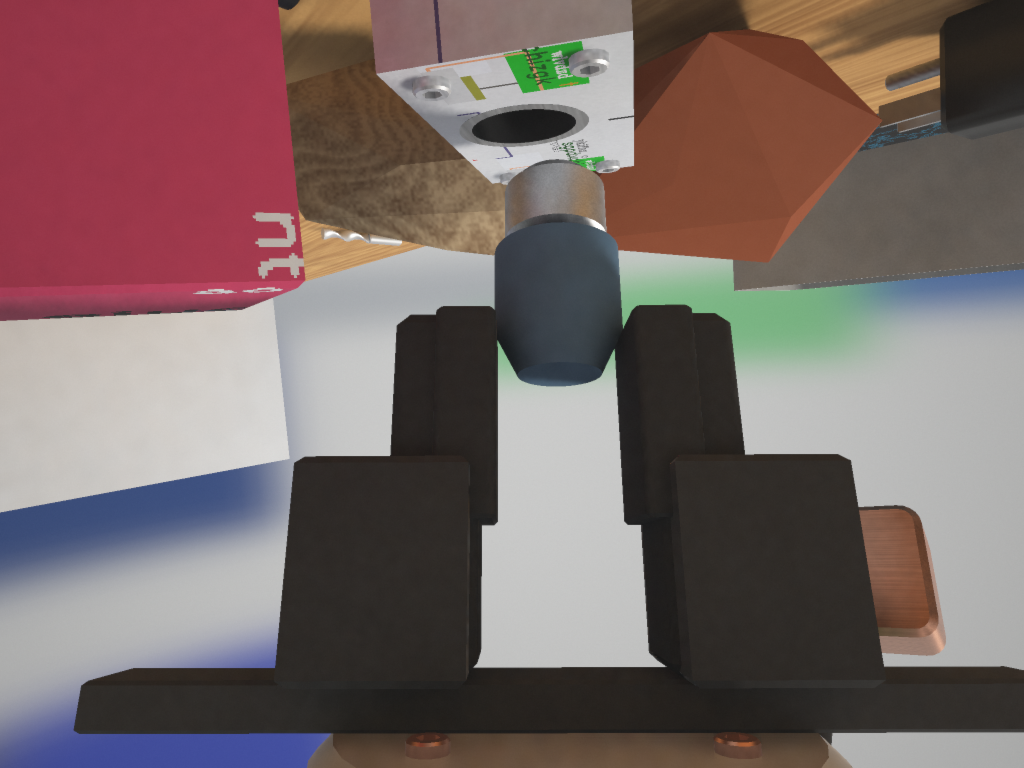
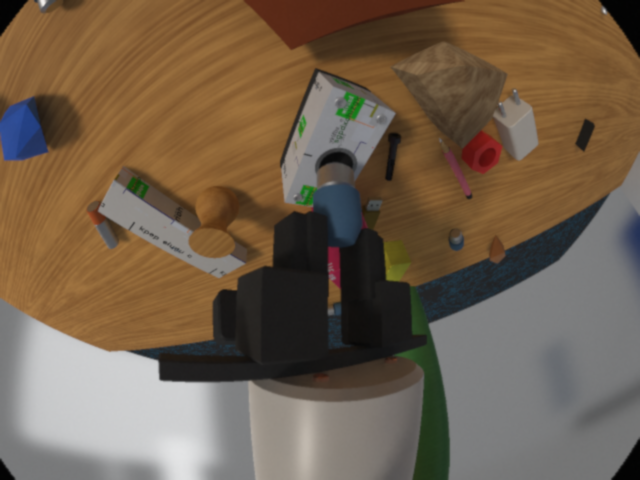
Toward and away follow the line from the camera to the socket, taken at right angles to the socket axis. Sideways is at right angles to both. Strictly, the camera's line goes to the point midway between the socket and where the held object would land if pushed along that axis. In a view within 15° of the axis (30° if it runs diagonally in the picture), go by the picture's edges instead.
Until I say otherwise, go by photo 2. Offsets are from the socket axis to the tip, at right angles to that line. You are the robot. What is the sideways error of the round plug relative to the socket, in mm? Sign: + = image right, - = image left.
-1 mm
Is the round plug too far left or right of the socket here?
left
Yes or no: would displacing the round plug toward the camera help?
No
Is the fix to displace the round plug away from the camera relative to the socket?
Yes
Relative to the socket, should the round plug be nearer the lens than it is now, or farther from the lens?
Farther
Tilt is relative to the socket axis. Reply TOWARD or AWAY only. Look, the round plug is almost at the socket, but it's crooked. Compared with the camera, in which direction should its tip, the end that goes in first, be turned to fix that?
AWAY
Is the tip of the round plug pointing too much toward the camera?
Yes
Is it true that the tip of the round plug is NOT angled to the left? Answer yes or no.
yes
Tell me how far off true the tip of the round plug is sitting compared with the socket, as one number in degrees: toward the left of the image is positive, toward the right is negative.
-15°
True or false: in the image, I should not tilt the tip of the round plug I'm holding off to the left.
False
